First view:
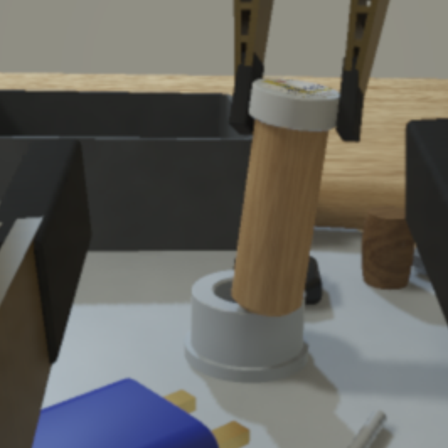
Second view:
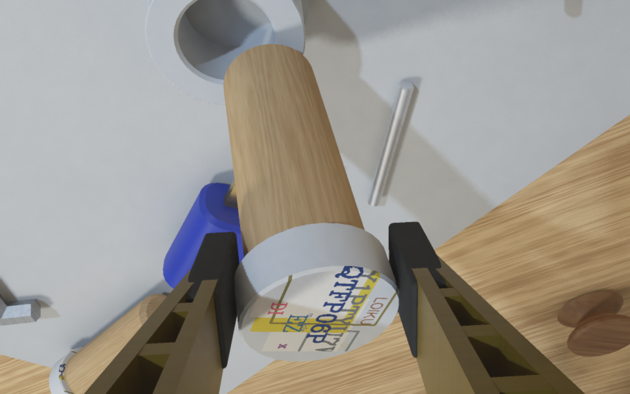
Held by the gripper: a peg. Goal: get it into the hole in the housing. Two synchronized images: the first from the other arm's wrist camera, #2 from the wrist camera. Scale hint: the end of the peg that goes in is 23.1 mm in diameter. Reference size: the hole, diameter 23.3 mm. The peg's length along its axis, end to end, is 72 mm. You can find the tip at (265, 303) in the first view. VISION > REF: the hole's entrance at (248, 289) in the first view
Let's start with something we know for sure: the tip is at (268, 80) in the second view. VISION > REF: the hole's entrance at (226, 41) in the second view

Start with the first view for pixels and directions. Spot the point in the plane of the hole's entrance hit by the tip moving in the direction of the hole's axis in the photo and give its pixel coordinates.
(265, 306)
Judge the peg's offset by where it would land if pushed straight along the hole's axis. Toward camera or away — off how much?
13.2 mm toward the camera.
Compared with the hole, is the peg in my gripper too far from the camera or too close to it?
It's too close to the camera.
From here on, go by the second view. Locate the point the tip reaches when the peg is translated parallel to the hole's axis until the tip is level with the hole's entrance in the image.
(268, 78)
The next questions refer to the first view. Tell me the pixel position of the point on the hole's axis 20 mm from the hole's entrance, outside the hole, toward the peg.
(250, 233)
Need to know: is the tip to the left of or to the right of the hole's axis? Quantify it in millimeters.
right, 5.8 mm
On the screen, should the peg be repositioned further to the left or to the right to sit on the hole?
It should be repositioned further to the left.
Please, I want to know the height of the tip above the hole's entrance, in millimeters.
1.1 mm
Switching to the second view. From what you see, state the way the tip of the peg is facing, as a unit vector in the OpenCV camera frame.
[-0.18, -0.70, 0.69]
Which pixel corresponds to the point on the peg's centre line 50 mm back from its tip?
(300, 225)
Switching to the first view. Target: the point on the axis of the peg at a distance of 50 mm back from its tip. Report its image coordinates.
(287, 155)
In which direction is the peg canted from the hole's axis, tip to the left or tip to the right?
left
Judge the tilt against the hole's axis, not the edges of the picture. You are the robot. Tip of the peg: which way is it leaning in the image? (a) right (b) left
b
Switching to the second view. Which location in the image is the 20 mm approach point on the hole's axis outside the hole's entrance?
(224, 89)
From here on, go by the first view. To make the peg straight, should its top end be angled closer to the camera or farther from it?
It should be angled farther from the camera.
